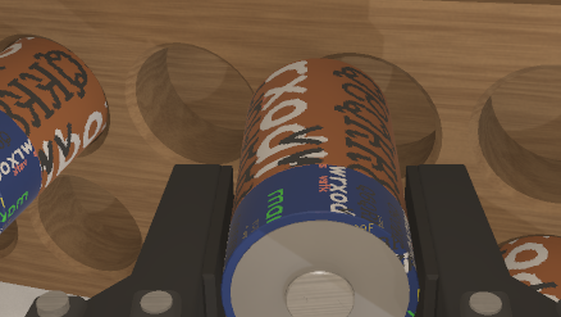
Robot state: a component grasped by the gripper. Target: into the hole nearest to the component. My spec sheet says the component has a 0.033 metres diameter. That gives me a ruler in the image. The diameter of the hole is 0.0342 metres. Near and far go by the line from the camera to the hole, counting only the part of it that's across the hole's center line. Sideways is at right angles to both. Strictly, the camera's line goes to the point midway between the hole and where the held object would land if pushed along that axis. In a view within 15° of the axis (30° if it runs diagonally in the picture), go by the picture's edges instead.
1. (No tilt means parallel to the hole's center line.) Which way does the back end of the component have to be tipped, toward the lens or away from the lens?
Away from the lens
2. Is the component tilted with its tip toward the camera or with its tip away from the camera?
It's tilted 13° with its tip away from the camera.
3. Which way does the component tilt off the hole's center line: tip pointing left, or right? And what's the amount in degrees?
15° left
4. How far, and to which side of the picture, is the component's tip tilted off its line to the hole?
15° to the left
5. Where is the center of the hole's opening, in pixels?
(360, 126)
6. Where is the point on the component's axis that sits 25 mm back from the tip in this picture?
(319, 181)
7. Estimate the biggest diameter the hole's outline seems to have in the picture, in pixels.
148
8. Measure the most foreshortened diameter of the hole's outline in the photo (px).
119
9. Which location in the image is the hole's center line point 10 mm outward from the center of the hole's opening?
(348, 149)
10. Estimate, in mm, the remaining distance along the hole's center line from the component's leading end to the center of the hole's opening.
5.5 mm
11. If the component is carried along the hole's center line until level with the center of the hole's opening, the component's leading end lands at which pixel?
(326, 111)
